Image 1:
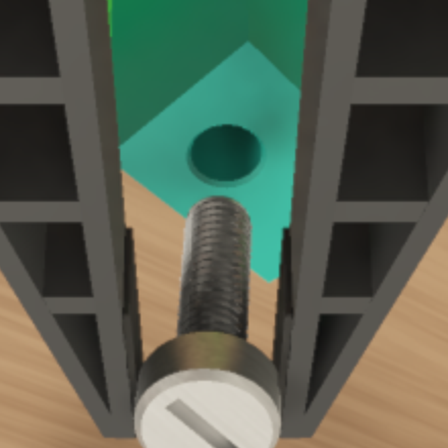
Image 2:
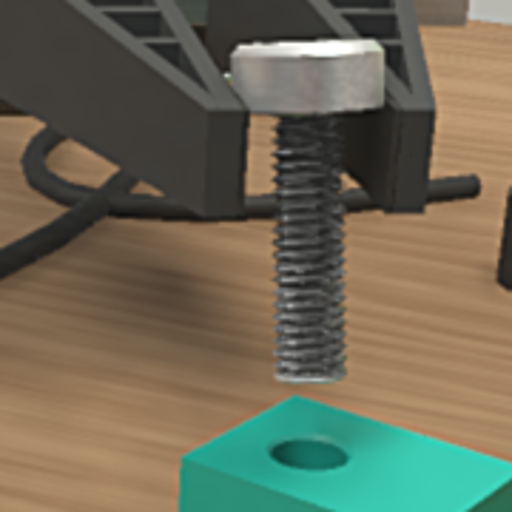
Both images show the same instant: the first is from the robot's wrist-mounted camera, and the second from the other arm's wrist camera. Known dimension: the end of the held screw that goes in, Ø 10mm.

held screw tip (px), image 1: [218, 223]
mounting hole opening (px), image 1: [226, 157]
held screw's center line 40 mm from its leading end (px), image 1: [207, 419]
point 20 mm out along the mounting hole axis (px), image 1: [226, 266]
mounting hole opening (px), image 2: [309, 451]
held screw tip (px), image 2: [310, 377]
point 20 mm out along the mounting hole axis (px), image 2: [322, 312]
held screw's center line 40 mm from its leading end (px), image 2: [307, 62]
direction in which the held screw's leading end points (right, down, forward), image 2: [0.03, 0.95, 0.32]
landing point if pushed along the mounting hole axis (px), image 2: [303, 455]
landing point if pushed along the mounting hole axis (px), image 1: [218, 162]

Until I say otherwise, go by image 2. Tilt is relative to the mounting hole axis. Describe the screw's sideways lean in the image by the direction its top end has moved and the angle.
Left, 5.5°

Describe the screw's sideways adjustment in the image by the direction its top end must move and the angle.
Right, 5.5°

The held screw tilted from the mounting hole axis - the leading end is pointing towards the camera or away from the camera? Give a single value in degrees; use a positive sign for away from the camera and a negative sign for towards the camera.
-10.6

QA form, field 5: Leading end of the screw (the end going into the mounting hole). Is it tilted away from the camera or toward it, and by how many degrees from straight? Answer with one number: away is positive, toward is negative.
-10.6°

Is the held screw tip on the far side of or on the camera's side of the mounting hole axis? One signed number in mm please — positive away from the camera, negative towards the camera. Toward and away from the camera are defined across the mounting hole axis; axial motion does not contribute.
-1

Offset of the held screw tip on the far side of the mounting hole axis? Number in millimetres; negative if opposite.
-1

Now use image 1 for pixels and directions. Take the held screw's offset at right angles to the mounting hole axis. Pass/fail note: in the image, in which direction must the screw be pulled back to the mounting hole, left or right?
Right

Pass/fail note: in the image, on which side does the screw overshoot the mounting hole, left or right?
Left

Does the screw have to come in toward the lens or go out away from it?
in

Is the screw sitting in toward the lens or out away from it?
out
